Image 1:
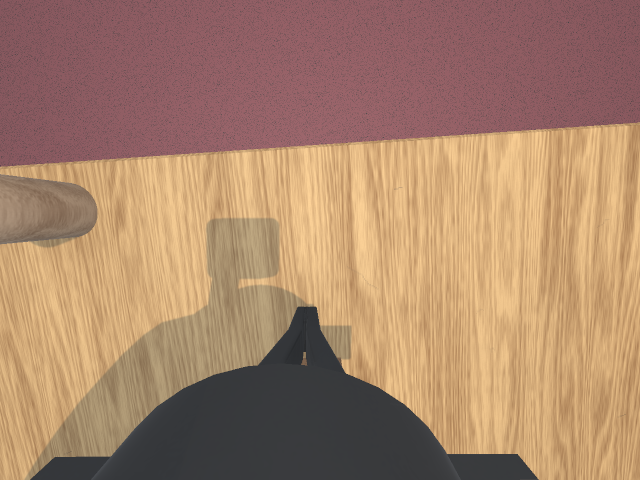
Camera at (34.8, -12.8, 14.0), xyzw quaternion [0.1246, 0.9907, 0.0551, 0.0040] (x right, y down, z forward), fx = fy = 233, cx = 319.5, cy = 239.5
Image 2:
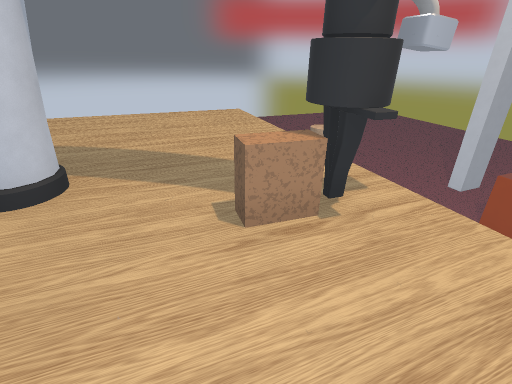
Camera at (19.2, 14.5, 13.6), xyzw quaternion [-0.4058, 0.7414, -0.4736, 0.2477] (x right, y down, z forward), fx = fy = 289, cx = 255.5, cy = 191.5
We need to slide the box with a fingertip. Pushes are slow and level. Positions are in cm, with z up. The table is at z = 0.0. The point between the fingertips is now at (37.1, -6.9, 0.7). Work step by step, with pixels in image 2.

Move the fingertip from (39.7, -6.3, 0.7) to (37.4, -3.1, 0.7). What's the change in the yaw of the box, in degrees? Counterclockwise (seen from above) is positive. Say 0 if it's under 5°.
Center of mass: (277, 176)
Path: (311, 187) to (303, 203)
Looking along the push, its line passes 2.2 cm left of the center of mass.
Pushing on the left turns it clockwise.
Answer: -21
